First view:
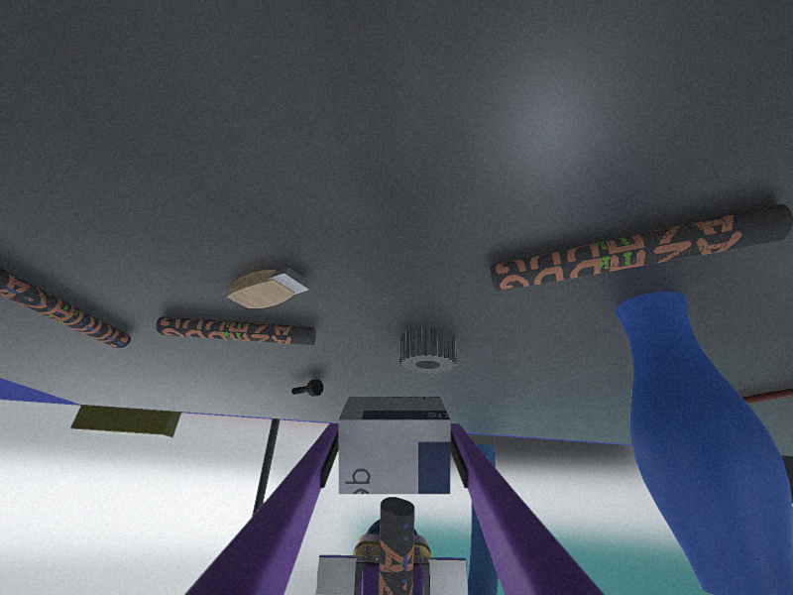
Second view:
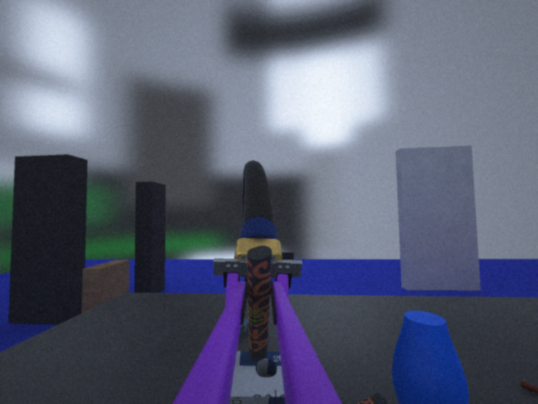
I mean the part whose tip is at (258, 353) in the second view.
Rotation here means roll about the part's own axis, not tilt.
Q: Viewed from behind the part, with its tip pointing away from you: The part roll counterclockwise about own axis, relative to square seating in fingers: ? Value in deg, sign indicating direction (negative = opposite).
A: 26

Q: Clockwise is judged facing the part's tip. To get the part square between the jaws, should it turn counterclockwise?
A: yes

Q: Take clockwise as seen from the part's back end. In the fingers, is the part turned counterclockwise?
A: yes
